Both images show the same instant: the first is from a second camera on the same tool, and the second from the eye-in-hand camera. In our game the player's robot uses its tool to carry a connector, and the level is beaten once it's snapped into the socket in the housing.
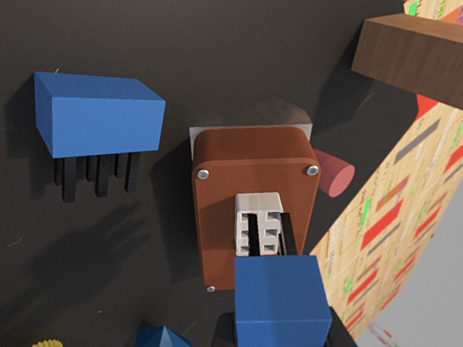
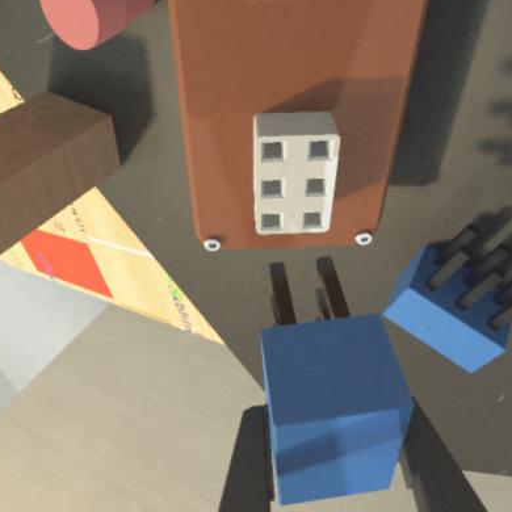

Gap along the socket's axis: 19.3 mm
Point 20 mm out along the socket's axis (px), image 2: (305, 240)
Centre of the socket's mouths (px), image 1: (258, 234)
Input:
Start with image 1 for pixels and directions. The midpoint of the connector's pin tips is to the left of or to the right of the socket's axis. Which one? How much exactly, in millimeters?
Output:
Right, 3.7 mm
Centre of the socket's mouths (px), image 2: (295, 188)
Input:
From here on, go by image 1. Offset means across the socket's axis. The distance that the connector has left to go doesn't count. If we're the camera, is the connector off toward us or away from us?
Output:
toward us
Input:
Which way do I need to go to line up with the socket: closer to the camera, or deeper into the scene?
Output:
Deeper into the scene.
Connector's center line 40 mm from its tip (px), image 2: (336, 449)
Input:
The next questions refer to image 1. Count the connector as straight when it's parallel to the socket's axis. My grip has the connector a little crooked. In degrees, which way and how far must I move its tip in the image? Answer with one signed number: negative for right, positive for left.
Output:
4°
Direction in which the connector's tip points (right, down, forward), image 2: [-0.12, -0.61, 0.78]
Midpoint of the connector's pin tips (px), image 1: (267, 236)
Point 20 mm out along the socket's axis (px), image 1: (264, 269)
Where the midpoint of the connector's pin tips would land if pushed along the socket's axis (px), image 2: (292, 244)
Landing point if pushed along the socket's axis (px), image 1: (261, 202)
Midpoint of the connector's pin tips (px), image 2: (300, 295)
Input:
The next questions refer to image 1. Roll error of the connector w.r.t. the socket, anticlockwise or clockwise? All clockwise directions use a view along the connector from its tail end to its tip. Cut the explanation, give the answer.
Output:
Anticlockwise
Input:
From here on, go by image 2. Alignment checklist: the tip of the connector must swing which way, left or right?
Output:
right
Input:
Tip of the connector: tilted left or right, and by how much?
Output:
Left by 4°
